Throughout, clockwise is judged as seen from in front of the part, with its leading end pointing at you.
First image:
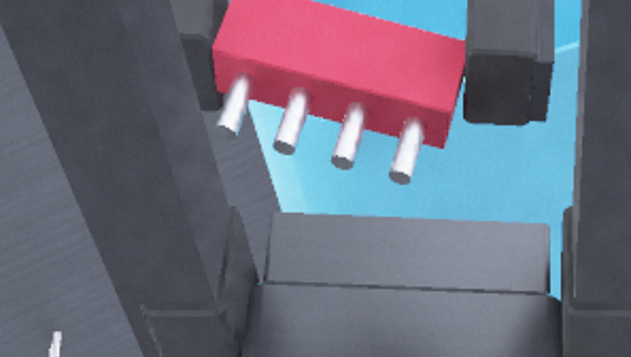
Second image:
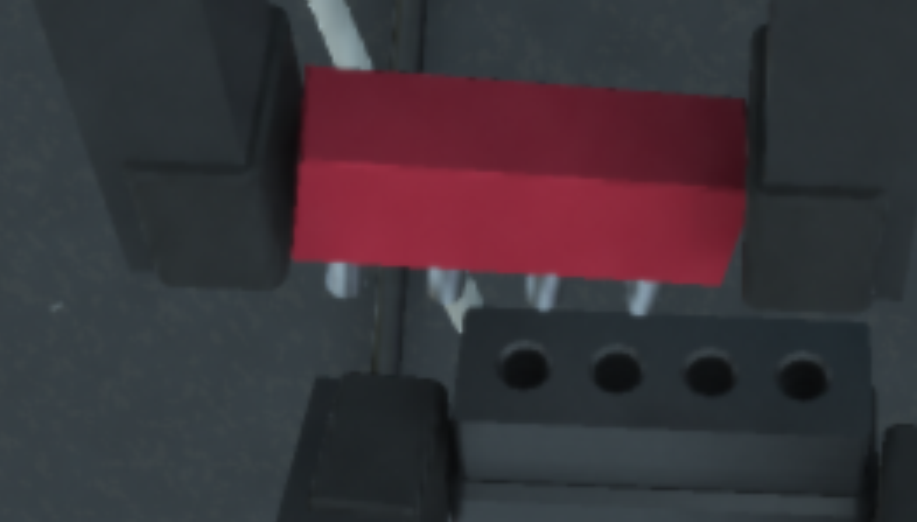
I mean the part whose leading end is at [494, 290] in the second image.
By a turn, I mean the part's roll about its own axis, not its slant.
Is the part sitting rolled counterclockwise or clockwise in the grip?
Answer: Clockwise
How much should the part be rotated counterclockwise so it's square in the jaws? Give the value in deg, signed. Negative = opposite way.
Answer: 5.5
